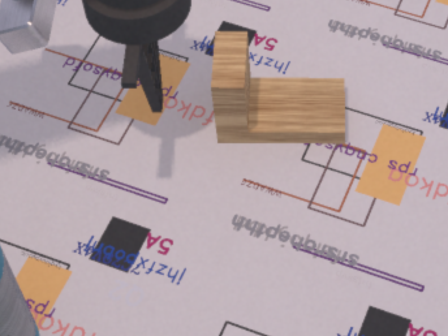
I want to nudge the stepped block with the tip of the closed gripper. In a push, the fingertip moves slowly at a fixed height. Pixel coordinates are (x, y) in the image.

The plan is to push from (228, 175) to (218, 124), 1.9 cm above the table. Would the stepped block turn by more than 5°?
Yes
